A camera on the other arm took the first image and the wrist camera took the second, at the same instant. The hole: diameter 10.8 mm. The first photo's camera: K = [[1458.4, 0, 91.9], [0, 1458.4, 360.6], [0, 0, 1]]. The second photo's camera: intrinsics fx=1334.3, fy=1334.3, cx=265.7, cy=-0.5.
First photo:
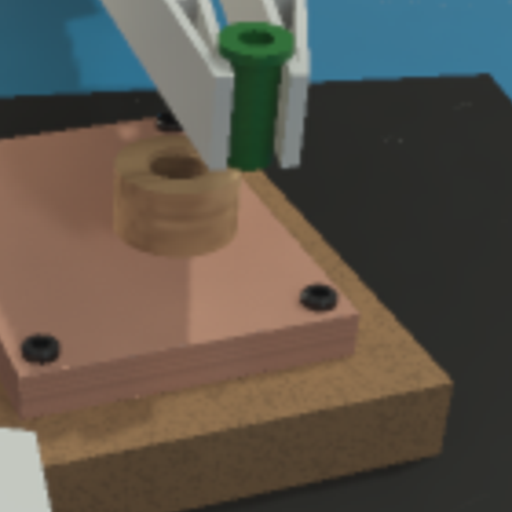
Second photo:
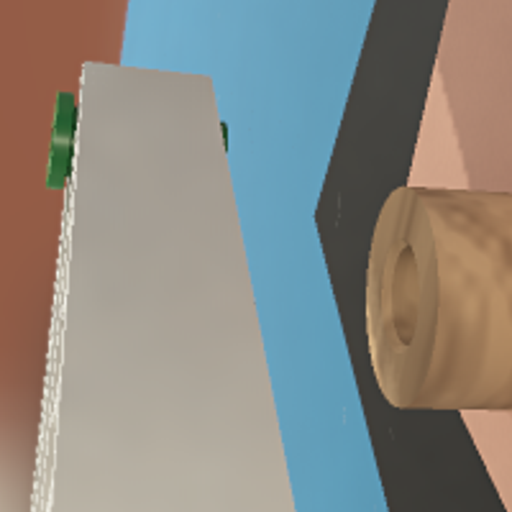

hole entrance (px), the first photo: [178, 163]
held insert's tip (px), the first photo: [245, 157]
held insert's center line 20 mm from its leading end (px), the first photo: [255, 48]
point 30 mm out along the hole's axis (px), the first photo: [185, 12]
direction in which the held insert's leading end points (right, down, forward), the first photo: [-0.01, 0.78, 0.62]
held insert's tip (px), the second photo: [221, 157]
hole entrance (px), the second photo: [399, 295]
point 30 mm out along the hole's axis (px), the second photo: [132, 283]
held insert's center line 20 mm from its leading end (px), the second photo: [65, 141]
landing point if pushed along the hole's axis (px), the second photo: [339, 164]
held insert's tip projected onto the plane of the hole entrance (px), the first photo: [239, 240]

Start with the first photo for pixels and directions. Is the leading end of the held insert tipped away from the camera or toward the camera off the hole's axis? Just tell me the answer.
away

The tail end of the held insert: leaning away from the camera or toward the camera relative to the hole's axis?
toward

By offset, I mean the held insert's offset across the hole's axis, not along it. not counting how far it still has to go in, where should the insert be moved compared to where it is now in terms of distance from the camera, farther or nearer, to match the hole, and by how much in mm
farther, 27.4 mm

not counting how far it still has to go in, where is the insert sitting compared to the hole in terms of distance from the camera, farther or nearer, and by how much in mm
nearer, 27.4 mm

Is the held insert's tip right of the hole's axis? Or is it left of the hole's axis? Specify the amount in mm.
right, 11.9 mm

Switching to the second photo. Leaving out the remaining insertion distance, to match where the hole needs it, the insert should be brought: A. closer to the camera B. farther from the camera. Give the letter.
A

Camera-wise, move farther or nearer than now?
Nearer
